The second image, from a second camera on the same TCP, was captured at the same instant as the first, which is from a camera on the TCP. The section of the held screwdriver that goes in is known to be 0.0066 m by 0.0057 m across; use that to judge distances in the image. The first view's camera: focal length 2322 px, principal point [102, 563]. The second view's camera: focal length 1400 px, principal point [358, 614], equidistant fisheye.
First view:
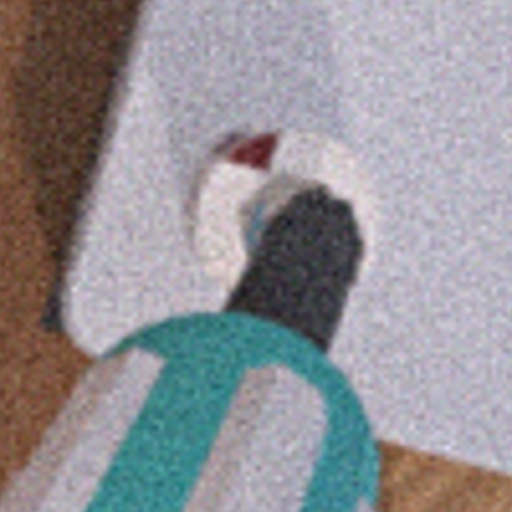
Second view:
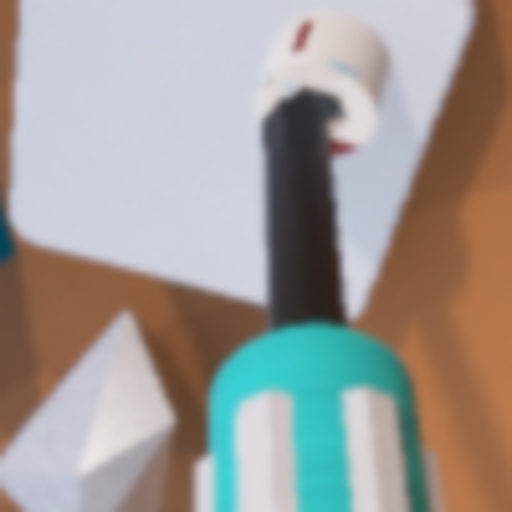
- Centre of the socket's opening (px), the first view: [288, 224]
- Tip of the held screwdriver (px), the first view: [317, 234]
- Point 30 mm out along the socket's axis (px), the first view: [360, 290]
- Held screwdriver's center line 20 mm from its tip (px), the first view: [275, 330]
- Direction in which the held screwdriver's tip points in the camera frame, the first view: [0.20, -0.40, 0.89]
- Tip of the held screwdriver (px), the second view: [295, 119]
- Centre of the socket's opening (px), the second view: [315, 112]
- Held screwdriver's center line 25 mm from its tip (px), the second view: [304, 274]
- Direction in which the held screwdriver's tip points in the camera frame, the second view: [-0.07, -0.79, 0.61]
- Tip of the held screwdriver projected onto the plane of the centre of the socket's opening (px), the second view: [298, 107]
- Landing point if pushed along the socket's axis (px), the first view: [313, 231]
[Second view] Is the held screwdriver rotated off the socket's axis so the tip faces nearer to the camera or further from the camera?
Further
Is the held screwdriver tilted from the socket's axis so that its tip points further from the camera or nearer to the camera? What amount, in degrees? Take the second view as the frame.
13.2 deg further
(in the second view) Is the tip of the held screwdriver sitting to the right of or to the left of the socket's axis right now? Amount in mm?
1.7 mm left
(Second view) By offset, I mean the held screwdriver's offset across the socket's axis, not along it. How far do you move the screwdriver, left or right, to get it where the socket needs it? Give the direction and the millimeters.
1.7 mm right
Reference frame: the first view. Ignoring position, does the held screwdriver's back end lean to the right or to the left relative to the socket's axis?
Left
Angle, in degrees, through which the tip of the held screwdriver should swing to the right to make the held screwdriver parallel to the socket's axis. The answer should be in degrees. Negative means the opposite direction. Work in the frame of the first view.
-14.4
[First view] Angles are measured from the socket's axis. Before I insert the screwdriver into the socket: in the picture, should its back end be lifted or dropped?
Lifted
